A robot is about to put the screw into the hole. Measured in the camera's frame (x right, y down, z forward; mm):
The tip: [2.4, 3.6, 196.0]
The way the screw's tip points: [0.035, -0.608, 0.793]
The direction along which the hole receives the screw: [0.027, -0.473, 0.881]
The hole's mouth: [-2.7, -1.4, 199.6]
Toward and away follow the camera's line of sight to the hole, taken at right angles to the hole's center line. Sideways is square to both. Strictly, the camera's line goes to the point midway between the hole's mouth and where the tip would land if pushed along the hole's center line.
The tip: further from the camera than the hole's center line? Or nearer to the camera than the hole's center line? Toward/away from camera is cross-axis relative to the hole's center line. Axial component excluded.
further
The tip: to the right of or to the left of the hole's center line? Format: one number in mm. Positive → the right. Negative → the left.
5
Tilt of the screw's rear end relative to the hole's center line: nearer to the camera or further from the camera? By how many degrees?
further, 9 degrees
